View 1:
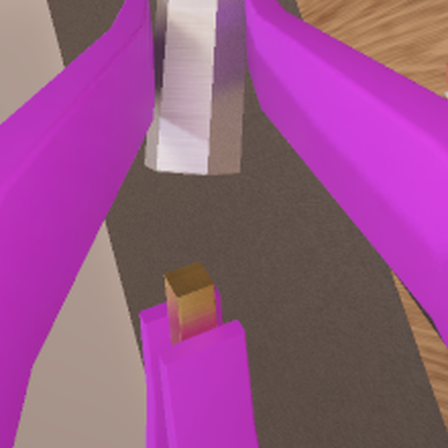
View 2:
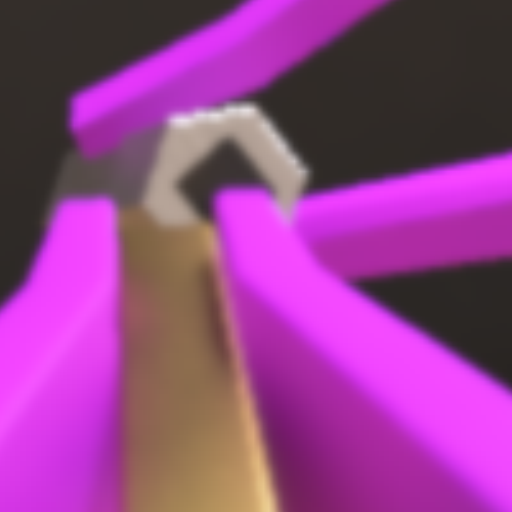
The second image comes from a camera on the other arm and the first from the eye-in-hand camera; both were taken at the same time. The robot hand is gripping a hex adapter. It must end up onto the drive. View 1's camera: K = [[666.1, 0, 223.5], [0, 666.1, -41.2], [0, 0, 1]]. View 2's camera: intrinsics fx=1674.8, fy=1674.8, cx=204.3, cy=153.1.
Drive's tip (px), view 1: (188, 278)
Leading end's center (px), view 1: (191, 169)
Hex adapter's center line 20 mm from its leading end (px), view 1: (197, 76)
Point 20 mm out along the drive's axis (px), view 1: (181, 203)
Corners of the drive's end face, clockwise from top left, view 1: (163, 274), (199, 261), (214, 284), (177, 298)
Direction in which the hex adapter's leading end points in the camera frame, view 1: [-0.05, 0.98, -0.21]
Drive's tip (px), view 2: (165, 271)
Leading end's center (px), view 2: (226, 189)
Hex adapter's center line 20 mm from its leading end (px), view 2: (169, 200)
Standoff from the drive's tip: 32.7 mm
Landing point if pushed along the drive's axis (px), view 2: (248, 269)
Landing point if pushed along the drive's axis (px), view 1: (203, 299)
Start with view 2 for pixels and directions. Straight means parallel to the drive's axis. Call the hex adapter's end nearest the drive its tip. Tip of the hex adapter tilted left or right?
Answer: Right
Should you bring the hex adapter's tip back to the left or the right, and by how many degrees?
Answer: The left, 21°
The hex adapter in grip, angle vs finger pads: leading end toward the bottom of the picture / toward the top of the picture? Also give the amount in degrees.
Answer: Up, 9°
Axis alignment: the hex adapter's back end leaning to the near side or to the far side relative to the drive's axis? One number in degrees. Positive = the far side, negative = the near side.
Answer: +14
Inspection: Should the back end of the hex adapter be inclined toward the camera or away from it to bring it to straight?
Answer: The back end should be inclined 14° toward the camera.
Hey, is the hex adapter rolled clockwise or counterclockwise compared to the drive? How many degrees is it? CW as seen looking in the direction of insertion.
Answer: Clockwise, 35°
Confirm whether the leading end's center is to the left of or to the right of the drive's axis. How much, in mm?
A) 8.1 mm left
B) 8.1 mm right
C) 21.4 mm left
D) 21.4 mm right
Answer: B
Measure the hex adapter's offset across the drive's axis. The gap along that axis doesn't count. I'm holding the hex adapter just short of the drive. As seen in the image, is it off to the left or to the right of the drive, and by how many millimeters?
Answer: To the right, 8.1 mm
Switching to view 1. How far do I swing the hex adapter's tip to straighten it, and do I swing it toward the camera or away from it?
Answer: 24°, away from the camera
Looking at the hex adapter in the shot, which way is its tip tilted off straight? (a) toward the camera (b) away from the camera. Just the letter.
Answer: a
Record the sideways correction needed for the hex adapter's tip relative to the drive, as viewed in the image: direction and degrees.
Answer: Right, 9°
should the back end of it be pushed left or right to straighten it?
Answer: left
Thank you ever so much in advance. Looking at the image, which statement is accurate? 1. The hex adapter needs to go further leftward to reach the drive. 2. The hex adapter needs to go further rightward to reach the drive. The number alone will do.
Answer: 1
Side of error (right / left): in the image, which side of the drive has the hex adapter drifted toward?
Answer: Right
